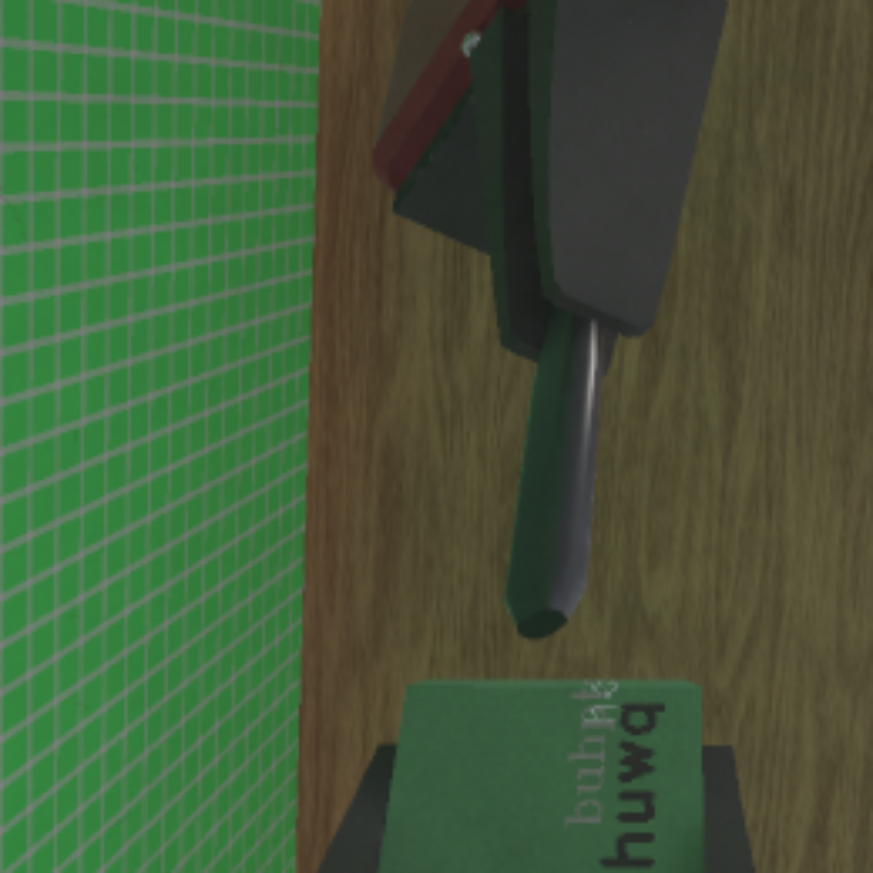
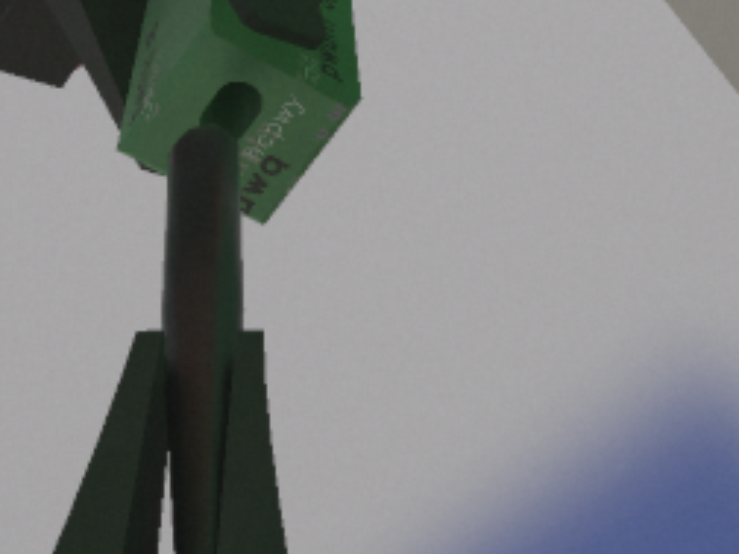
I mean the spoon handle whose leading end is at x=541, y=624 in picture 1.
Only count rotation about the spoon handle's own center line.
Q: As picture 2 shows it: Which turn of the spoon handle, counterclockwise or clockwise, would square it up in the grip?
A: Clockwise
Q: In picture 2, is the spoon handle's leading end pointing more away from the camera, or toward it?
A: Away
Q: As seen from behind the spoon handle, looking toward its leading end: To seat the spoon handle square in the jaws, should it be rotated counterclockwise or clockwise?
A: Clockwise
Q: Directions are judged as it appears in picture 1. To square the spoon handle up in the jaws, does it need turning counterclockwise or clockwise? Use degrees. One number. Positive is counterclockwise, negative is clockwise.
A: 13
